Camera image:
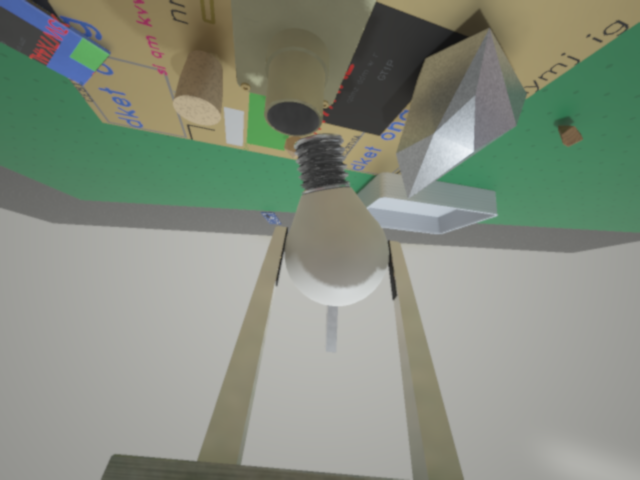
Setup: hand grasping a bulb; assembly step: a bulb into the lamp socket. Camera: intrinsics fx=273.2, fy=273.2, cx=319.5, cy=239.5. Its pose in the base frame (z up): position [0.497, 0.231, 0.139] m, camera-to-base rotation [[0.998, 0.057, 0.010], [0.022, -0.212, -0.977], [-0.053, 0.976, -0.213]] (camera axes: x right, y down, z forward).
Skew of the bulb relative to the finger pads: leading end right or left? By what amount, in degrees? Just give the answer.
Left, 17 deg
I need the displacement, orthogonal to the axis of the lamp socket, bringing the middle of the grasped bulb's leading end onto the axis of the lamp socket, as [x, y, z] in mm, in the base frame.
[-13.2, 0.4, 0.0]
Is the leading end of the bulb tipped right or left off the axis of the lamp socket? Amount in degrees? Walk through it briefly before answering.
Leading end at [318, 140]
50 mm back along its center line: [333, 238]
If it were straight, that would be at [312, 237]
The difference has a component of 23.9 px right
At about 2.02 px/mm, that's 23.9 / 2.02 = 11.8 mm
Its rear end leans asin(11.8 / 50) = 14° that way, so its leading end points left
=> Left, 14 deg
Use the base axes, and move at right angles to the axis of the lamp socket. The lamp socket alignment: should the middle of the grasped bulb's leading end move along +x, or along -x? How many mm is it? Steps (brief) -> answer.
Move right ≈ -13.2 mm, along [1.00, -0.07, 0.00]
Move farther from the camera ≈ 0.5 mm, along [-0.07, -1.00, 0.00]
x: -13.2 × 1.0 + 0.5 × -0.07 = -13.2 mm
=> -x, 13.2 mm
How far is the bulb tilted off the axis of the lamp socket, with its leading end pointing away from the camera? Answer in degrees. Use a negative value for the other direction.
-16
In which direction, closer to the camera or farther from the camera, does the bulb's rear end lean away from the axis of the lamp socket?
Farther
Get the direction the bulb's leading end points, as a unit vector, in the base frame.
[-0.22, 0.29, -0.93]
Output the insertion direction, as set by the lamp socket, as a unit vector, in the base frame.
[0.00, 0.00, -1.00]
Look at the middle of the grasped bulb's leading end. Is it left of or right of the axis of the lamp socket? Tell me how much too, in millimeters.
Right, 13.2 mm
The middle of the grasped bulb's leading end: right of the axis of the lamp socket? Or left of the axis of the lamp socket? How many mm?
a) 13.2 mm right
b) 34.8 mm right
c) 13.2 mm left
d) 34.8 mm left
a
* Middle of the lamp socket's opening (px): [293, 120]
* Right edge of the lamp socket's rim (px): [319, 122]
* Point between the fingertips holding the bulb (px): [337, 236]
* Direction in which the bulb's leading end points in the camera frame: [-0.16, -0.98, -0.09]
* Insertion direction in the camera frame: [0.05, -0.98, 0.21]
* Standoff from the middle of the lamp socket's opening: 10.7 mm
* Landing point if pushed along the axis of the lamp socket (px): [319, 122]
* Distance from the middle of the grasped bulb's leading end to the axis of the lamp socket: 13.2 mm
